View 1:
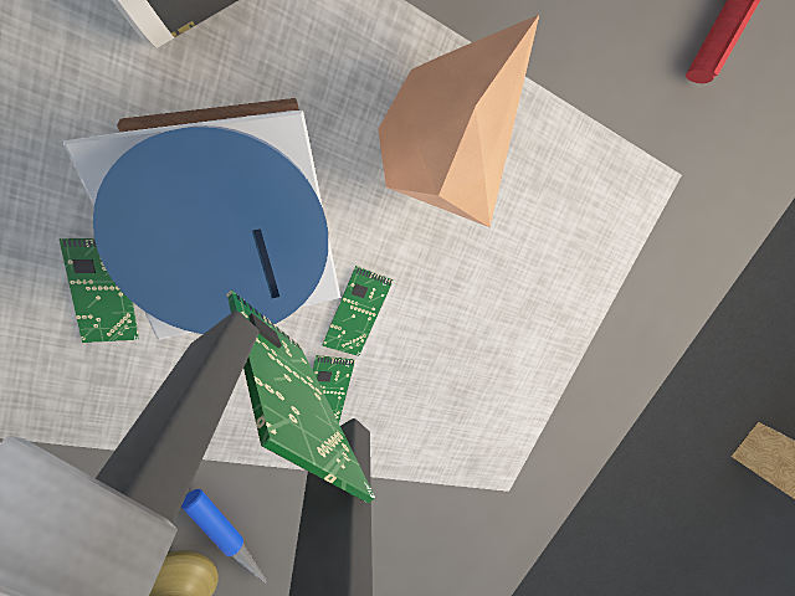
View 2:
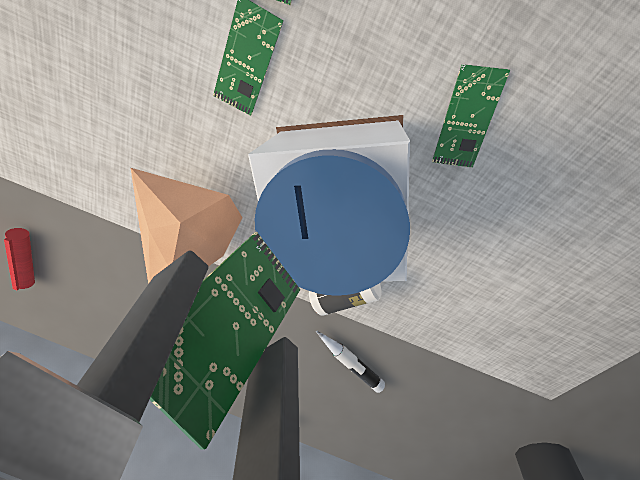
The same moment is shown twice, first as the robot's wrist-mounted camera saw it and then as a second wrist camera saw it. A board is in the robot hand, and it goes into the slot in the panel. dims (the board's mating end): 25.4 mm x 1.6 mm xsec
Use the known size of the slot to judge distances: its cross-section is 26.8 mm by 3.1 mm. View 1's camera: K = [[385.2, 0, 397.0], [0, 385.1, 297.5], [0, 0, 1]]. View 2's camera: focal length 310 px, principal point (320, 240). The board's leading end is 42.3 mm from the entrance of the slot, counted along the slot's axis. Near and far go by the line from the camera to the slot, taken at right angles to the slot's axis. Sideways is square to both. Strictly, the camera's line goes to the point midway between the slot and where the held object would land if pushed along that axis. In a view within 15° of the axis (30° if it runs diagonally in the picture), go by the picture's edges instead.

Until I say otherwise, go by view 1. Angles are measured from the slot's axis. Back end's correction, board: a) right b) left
b
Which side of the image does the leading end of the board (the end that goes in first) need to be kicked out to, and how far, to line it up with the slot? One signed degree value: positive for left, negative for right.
-9°
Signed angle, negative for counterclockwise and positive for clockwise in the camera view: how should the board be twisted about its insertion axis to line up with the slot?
29°
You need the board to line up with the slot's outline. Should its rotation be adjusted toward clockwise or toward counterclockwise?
It should be adjusted toward clockwise.
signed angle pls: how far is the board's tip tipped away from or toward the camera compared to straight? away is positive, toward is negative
+2°
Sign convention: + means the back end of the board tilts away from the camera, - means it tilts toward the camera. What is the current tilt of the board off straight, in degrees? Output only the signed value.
-2
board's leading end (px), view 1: (265, 321)
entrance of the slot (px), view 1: (266, 265)
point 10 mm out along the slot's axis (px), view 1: (266, 275)
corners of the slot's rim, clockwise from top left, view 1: (251, 230), (260, 228), (280, 296), (271, 298)
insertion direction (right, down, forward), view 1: [-0.29, -0.42, 0.86]
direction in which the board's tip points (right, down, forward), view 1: [-0.44, -0.38, 0.81]
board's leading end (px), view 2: (277, 261)
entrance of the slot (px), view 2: (301, 213)
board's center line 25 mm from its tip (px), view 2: (240, 309)
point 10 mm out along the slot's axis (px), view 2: (297, 222)
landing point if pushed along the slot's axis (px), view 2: (301, 212)
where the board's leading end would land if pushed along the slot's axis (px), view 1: (266, 266)
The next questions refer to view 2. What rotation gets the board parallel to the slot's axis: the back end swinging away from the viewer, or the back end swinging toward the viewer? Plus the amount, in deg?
toward, 4°
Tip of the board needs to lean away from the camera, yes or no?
Yes
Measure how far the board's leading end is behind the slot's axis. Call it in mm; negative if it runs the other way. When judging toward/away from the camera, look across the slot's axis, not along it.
-0.4
